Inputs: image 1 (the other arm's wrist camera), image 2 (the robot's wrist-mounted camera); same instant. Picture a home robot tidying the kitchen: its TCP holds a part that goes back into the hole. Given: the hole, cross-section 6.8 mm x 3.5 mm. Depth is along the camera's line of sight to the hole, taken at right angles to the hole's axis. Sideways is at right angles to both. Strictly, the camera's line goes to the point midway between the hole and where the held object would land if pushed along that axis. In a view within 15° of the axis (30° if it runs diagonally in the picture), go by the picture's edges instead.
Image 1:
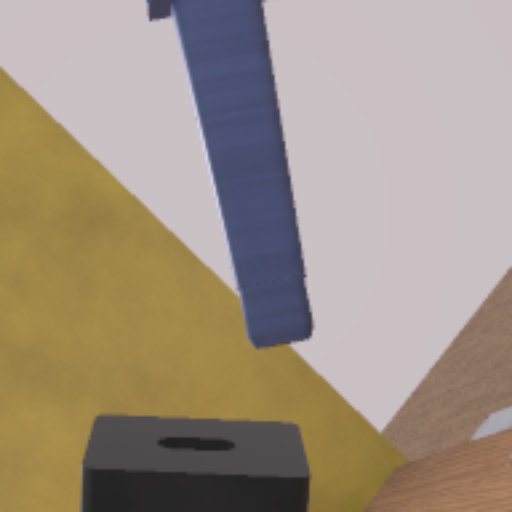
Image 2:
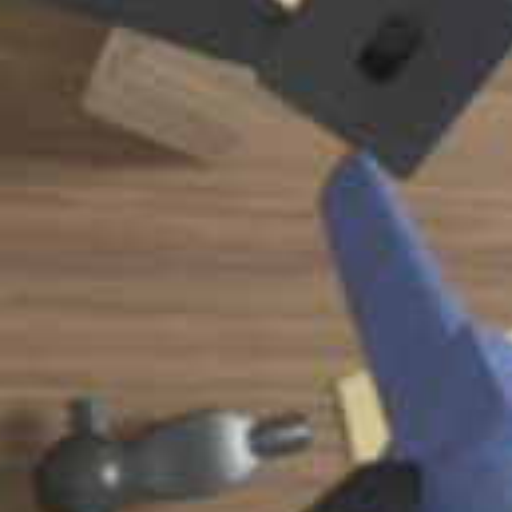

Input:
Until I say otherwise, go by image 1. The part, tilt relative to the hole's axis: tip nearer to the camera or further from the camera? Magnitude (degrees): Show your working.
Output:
If it were straight, the part would be seen about 77° from end-on
It's seen about 95° from end-on
Its tail end leans 95 - 77 = 18° further from the camera, so its tip points nearer to the camera
Answer: Nearer, 18 degrees
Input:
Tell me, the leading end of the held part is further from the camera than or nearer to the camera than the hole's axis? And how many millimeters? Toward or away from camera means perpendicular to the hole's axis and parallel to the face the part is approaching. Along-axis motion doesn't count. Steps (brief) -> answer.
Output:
Image 1: tip at (283, 343), hole at (196, 443)
Image 2: tip at (341, 178), hole at (390, 47)
Let g be the gap along the axis, d the offset away from image 1's camera, and s the offset to the right in image 1
s ≈ 7.1 mm
In image 1 it looks 9.0 mm out along the axis: 0.95 g + 0.3 d - 0.01 s = 9.0
In image 2 it looks 0.9 mm across the axis (right is positive): 0.97 d - 0.23 s = 0.9
Solving: g = 8.7 mm, d = 2.6 mm
Answer: Further, 2.6 mm
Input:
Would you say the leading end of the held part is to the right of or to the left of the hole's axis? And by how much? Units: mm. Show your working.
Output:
Tip at (283, 343), hole at (196, 443)
Gap along the axis ≈ 8.7 mm
Pushed straight in, it lands at (278, 439)
Its miss has a component of 81.1 px to the right
Scale that way ≈ 11.37 px/mm
Offset = 81.1 / 11.37 = 7.1 mm
Answer: Right, 7.1 mm
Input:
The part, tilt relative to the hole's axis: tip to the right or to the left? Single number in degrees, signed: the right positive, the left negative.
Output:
14
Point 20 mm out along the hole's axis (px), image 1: (206, 216)
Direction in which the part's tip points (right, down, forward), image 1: [0.18, 0.96, -0.20]
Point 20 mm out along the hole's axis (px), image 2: (337, 161)
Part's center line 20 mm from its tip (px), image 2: (400, 311)
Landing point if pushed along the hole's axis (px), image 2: (364, 128)
